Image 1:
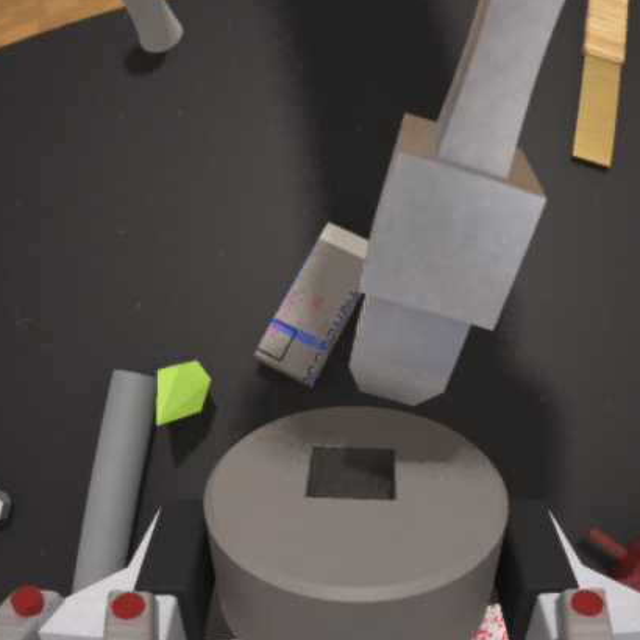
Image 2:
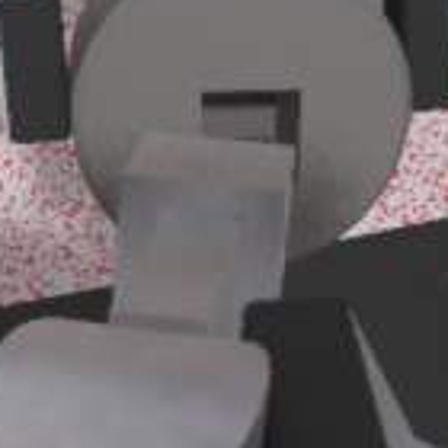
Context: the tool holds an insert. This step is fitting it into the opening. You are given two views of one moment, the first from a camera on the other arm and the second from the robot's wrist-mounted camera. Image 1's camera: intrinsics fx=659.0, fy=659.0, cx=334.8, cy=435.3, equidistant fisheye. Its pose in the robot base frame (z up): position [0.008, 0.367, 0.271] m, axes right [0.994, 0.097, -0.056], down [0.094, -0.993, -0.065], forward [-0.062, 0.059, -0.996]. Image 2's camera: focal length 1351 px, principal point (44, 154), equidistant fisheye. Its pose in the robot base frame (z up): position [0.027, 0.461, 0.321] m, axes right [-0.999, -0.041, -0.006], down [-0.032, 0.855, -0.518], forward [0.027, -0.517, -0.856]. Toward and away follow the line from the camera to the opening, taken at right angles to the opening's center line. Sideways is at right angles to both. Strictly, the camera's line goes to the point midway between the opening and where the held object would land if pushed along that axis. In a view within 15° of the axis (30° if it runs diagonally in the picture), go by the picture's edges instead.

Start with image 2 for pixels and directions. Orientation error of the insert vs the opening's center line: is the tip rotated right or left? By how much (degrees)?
10 deg right
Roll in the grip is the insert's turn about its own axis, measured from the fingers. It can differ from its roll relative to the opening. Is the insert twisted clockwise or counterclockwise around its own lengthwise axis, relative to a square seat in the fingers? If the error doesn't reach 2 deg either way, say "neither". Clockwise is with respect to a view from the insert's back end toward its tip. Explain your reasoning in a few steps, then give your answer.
Across its tip, its midline runs from (199, 182) to (260, 189)
Square in the fingers, that would run from (199, 184) to (260, 187)
So it's rolled about 4° clockwise
=> clockwise
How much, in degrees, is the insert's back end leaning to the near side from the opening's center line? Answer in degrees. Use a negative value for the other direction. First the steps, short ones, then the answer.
Tip at (229, 185)
50 mm back along its center line: (171, 350)
If it were straight, that would be at (305, 407)
The difference has a component of 90.0 px to the near side
At about 9.71 px/mm, that's 90.0 / 9.71 = 9.3 mm
Its back end leans asin(9.3 / 50) = 11° that way, so its tip points to the far side
=> 11
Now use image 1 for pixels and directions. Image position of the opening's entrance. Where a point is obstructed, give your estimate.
(352, 470)
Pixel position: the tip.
(388, 382)
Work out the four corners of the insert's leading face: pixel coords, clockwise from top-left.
(365, 361), (415, 375), (413, 405), (360, 391)
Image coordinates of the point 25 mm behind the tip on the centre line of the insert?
(444, 220)
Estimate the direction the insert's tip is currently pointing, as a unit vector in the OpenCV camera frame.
[-0.23, 0.74, 0.64]
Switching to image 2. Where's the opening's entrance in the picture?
(250, 138)
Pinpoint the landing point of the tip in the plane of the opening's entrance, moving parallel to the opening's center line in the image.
(214, 140)
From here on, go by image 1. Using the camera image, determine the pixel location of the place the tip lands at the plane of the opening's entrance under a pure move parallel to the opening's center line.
(384, 471)
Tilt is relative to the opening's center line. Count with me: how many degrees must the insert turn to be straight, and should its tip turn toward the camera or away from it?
6 degrees, toward the camera.
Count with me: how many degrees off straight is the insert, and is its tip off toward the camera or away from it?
6 degrees, away from the camera.
